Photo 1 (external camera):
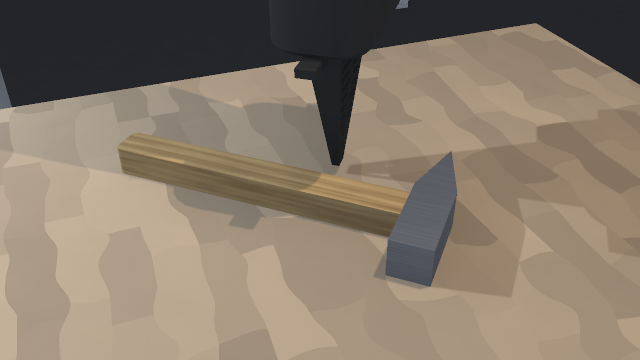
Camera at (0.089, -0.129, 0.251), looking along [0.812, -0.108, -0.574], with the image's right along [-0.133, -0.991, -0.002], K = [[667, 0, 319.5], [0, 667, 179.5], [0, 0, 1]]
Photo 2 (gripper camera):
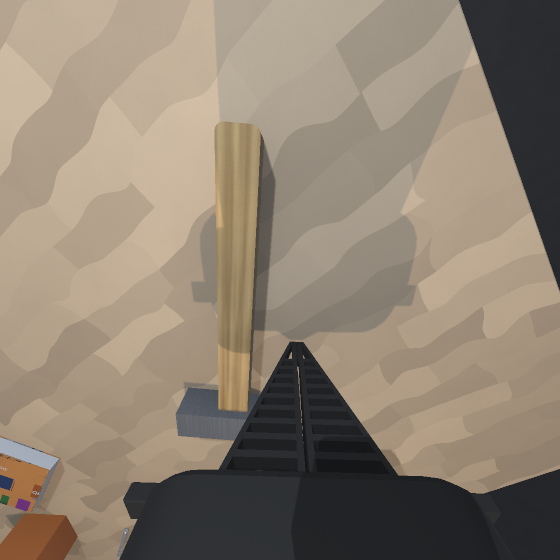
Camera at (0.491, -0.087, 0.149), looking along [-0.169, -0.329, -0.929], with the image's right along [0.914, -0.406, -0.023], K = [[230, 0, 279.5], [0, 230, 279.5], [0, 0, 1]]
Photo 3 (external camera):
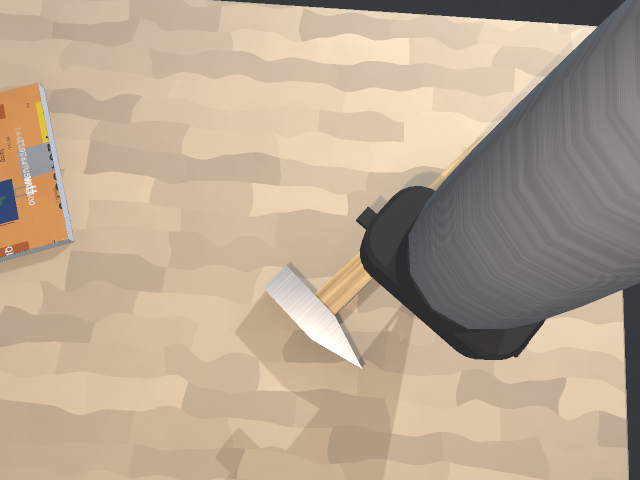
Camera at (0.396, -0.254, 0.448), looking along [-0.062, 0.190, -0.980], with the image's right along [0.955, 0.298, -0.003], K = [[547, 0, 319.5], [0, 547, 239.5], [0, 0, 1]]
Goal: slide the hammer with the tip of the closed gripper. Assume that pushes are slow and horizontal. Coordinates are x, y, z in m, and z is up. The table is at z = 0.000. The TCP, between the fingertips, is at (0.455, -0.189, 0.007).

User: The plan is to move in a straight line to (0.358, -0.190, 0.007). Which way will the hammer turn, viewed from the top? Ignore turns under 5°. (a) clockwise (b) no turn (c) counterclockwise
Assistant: c
